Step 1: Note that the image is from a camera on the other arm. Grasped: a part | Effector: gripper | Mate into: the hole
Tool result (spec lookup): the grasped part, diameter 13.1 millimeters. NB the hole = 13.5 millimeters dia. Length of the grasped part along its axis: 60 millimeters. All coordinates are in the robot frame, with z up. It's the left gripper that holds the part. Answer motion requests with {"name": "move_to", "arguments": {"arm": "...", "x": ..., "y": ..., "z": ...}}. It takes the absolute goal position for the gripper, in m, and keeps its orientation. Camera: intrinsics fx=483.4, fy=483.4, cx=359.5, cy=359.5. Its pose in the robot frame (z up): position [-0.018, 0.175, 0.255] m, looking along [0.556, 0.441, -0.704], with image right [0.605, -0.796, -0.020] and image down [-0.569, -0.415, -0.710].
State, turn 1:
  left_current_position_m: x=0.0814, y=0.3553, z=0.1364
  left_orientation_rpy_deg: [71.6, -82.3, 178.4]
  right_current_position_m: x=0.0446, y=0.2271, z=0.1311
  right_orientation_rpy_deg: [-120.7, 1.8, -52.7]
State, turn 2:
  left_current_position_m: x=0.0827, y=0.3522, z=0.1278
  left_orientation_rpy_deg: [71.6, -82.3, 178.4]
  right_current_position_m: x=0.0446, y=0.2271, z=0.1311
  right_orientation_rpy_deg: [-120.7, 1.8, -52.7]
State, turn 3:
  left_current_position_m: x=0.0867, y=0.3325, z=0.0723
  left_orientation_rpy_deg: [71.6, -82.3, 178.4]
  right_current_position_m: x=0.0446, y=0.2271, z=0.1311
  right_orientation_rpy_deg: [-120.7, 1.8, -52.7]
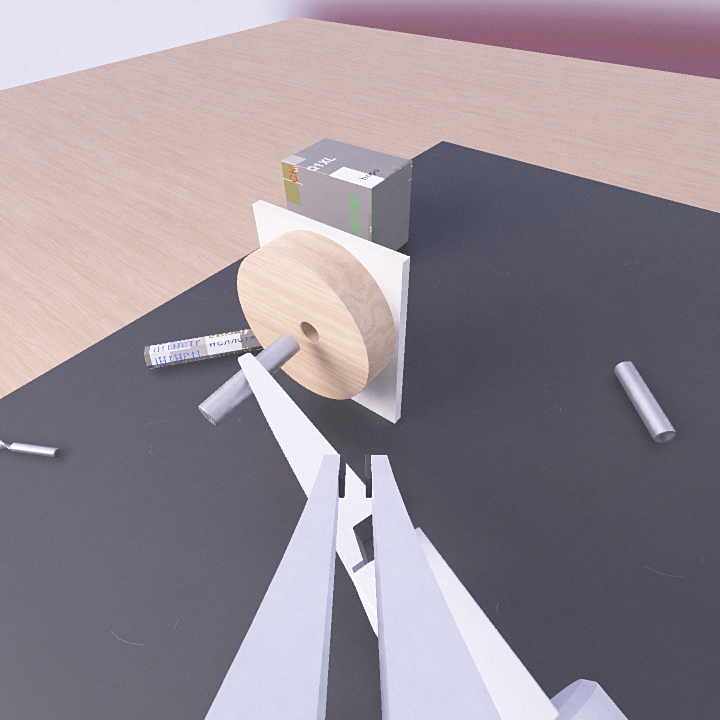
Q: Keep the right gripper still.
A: {"name": "move_to", "arguments": {"arm": "right", "x": 0.0446, "y": 0.2271, "z": 0.1311}}

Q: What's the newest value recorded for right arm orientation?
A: [-120.7, 1.8, -52.7]

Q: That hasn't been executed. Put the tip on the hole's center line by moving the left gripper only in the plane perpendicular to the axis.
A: {"name": "move_to", "arguments": {"arm": "left", "x": 0.0867, "y": 0.3293, "z": 0.0722}}
